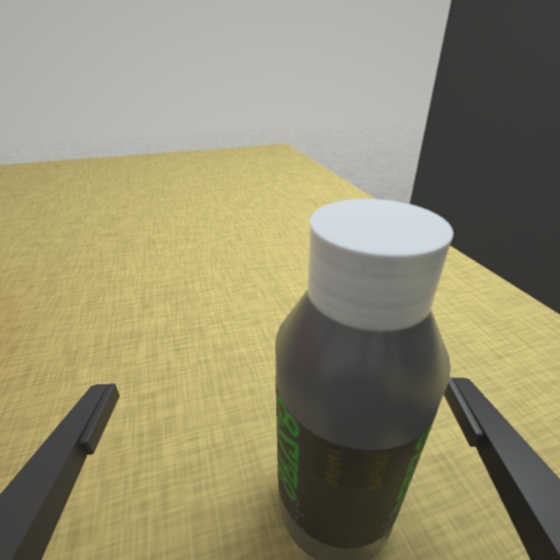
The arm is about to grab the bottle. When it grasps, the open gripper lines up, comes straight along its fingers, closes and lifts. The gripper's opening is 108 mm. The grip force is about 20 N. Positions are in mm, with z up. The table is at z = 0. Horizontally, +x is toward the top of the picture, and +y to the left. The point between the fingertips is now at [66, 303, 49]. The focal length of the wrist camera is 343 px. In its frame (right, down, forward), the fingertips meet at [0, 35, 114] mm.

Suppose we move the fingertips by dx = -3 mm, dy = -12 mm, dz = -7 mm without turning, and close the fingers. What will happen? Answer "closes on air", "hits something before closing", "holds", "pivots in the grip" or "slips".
holds

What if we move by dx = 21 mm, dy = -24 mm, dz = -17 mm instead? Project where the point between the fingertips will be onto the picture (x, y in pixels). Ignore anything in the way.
[338, 373]

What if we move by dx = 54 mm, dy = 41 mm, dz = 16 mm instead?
[186, 264]
